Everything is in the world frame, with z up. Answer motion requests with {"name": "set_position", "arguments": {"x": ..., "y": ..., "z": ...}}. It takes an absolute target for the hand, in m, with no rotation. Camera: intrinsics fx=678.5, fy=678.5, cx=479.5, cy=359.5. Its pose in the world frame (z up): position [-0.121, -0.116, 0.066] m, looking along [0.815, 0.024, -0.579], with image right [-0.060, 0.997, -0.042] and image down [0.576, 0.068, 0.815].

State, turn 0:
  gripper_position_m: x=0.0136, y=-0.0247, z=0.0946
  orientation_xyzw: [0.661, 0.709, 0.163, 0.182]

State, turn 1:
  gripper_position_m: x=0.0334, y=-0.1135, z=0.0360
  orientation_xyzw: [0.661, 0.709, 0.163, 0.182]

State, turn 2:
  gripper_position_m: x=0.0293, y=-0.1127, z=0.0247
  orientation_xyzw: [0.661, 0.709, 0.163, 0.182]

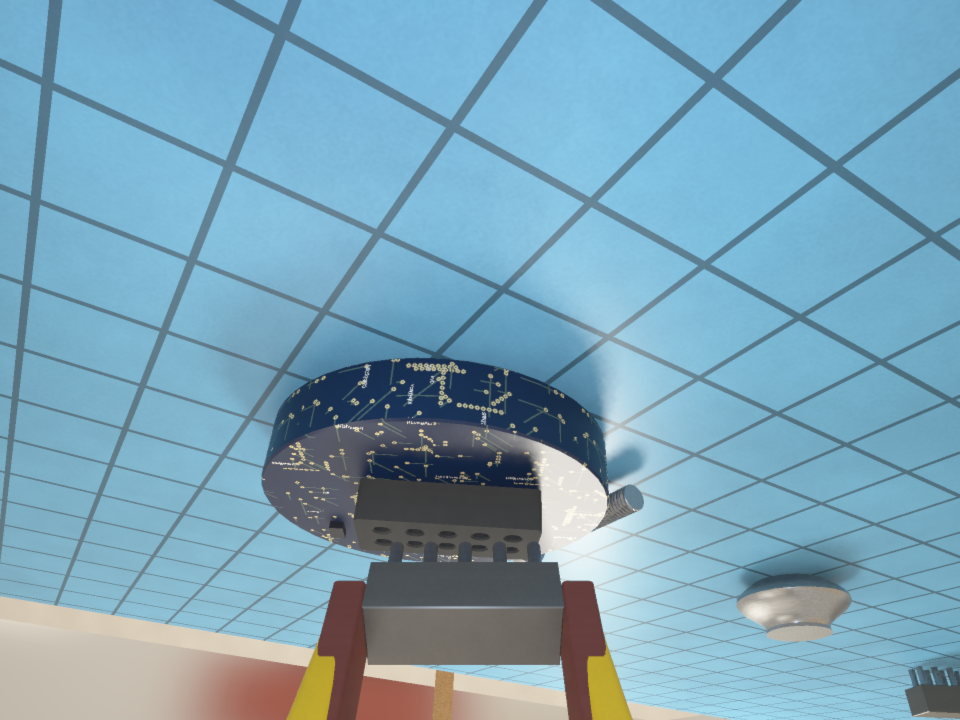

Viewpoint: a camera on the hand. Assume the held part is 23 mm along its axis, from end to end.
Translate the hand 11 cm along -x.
{"name": "set_position", "arguments": {"x": -0.0807, "y": -0.1127, "z": 0.0247}}
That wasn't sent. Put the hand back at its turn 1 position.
{"name": "set_position", "arguments": {"x": 0.0334, "y": -0.1135, "z": 0.0360}}
